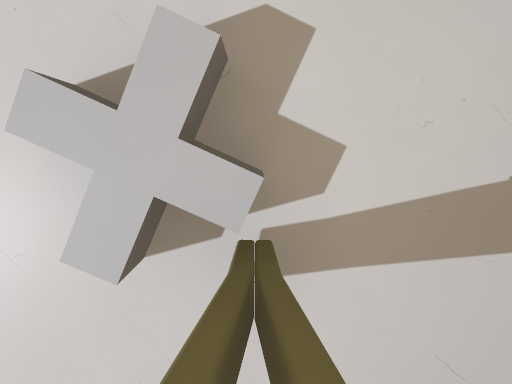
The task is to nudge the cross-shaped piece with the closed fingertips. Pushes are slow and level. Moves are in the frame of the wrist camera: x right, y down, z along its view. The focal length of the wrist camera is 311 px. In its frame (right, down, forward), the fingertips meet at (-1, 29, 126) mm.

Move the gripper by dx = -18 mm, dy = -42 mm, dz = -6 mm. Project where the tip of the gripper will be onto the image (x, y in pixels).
(209, 158)

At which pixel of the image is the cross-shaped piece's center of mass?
(149, 153)

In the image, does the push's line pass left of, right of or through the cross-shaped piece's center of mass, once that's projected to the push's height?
Right of it

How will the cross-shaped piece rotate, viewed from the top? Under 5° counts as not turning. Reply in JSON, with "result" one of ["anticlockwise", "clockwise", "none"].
{"result": "anticlockwise"}
